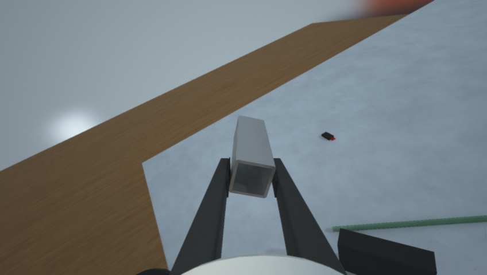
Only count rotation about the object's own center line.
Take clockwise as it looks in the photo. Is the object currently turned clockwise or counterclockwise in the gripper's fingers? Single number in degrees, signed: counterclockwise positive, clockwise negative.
-12
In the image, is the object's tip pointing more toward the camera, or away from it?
away
